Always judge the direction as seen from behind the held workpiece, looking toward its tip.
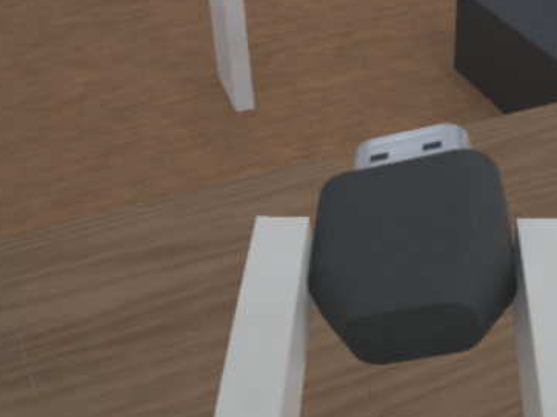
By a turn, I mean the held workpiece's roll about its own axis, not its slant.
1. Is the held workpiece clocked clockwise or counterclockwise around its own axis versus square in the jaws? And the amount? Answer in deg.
counterclockwise, 16°
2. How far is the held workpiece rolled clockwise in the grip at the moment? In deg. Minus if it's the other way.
-16
